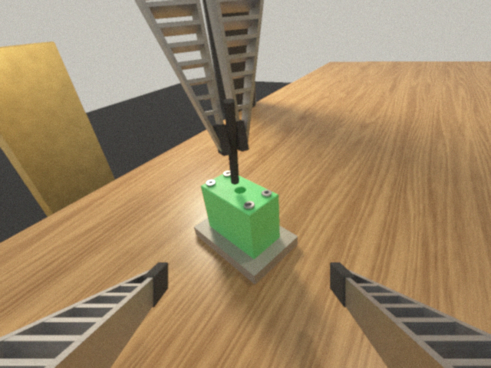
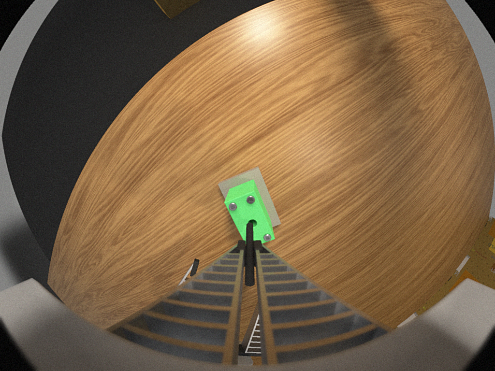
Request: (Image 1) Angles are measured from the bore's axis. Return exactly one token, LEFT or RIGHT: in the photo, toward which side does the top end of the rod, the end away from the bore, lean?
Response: RIGHT

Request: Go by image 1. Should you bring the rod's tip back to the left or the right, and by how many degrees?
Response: The right, 3°

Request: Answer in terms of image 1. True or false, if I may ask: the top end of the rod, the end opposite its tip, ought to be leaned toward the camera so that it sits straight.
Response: False

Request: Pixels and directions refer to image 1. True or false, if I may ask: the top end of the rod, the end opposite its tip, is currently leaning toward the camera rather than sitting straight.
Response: True

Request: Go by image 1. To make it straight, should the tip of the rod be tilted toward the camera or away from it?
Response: The tip should be tilted 9° toward the camera.

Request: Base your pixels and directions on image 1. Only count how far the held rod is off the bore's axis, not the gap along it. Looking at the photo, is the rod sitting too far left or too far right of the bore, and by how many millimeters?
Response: Too far left, 2.7 mm

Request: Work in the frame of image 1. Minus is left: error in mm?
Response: -2.7 mm

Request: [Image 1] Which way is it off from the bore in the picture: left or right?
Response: Left
